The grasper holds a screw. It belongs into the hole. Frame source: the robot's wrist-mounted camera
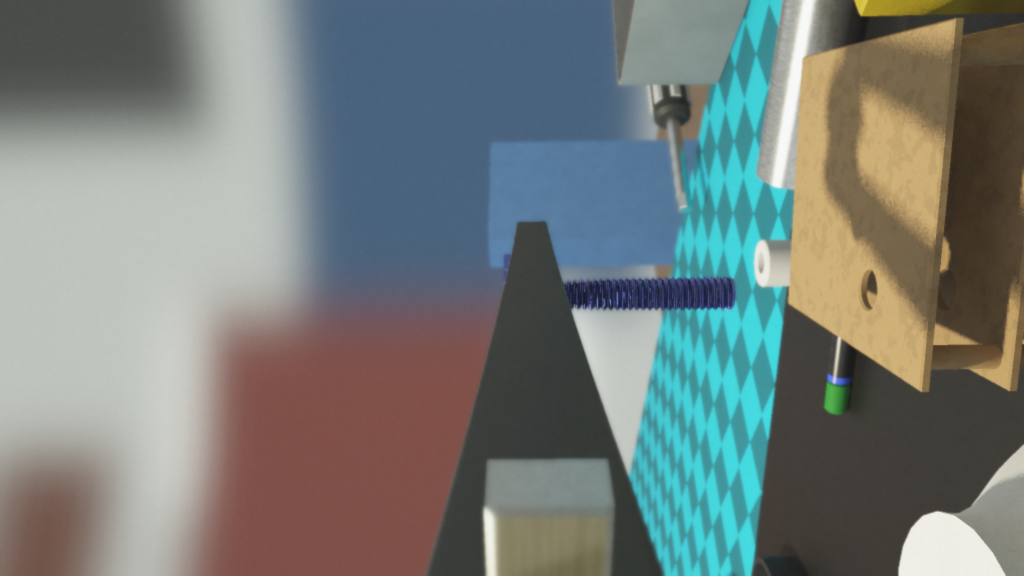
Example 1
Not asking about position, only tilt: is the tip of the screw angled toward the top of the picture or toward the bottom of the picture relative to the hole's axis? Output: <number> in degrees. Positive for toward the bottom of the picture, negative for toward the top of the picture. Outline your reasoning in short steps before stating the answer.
Tip at (731, 293)
30 mm back along its center line: (600, 294)
If it were straight, that would be at (600, 295)
The difference has a component of 0.5 px toward the top of the picture
At about 4.35 px/mm, that's 0.5 / 4.35 = 0.1 mm
Its back end leans asin(0.1 / 30) = 0° that way
Final answer: 0
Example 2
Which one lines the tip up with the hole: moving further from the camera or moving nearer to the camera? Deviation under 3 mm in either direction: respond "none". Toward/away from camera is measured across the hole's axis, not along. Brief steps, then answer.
Tip at (731, 293), hole at (867, 289)
Gap along the axis ≈ 30.8 mm
Pushed straight in, it lands at (867, 291)
Its miss has a component of 0.5 px further from the camera
Scale that way ≈ 1.9 px/mm
Offset = 0.5 / 1.9 = 0.3 mm
Final answer: none
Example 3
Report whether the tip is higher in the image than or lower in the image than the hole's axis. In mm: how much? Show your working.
Tip at (731, 293), hole at (867, 289)
Gap along the axis ≈ 30.8 mm
Pushed straight in, it lands at (867, 291)
Its miss has a component of 2.2 px toward the bottom of the picture
Scale that way ≈ 4.38 px/mm
Offset = 2.2 / 4.38 = 0.5 mm
Final answer: lower, 0.5 mm
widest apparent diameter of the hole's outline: 40 px
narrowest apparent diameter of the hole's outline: 17 px
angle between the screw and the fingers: 90°
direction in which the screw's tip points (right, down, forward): [1.00, -0.01, -0.02]
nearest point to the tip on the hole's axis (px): (731, 291)
